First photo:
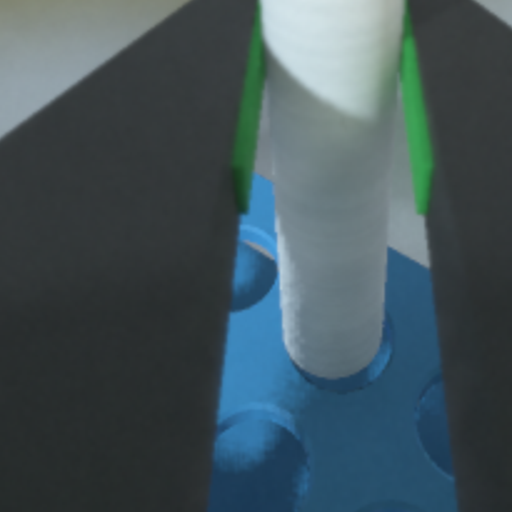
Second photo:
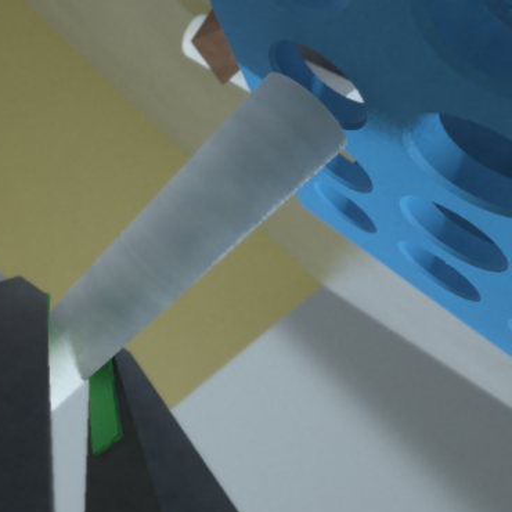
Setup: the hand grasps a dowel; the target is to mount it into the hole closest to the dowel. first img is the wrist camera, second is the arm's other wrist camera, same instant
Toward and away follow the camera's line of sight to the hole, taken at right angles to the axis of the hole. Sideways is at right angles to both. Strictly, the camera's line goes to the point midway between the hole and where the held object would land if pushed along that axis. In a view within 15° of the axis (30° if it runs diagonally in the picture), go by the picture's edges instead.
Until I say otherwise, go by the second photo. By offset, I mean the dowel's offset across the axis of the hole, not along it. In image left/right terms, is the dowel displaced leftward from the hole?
No
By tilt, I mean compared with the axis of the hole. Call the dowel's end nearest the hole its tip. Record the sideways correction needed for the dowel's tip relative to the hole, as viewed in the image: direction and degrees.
Left, 2°
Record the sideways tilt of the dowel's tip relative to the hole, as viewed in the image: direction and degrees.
Right, 2°
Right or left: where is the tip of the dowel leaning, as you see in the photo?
right
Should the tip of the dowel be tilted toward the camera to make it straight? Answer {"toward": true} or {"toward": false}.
{"toward": false}
